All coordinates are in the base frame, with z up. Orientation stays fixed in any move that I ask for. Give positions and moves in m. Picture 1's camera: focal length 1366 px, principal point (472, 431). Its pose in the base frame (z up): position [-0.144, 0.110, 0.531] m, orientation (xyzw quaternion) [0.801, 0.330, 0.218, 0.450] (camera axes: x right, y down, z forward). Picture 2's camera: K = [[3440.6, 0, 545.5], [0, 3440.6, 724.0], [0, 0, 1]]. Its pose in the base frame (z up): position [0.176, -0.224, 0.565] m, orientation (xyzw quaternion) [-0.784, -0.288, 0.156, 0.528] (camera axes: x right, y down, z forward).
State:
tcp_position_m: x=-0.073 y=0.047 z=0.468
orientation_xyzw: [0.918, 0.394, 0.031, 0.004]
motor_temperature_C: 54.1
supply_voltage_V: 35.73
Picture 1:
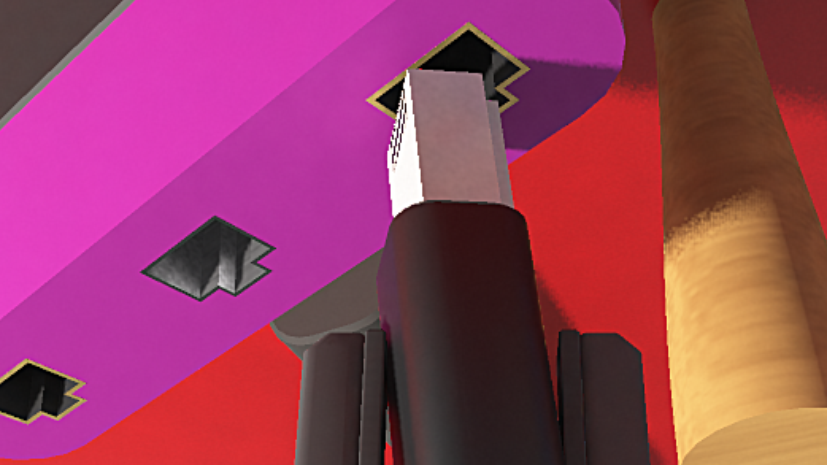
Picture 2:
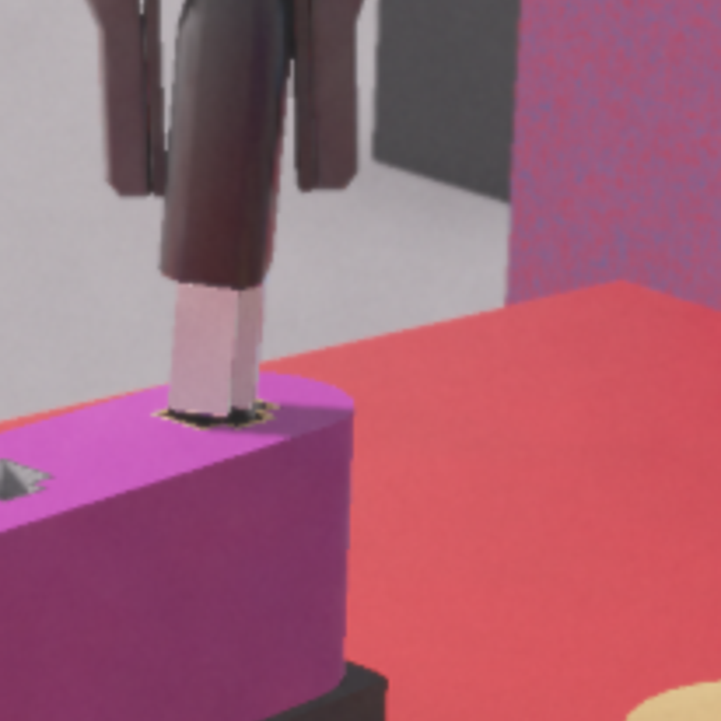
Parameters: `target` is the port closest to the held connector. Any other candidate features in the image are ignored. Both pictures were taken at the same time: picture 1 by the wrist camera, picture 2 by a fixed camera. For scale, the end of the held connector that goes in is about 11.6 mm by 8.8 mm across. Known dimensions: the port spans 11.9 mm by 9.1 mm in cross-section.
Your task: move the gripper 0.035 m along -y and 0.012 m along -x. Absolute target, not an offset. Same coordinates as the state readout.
x=-0.085 y=0.012 z=0.468
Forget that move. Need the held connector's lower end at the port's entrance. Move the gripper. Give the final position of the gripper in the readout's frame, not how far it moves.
x=-0.073 y=0.049 z=0.466
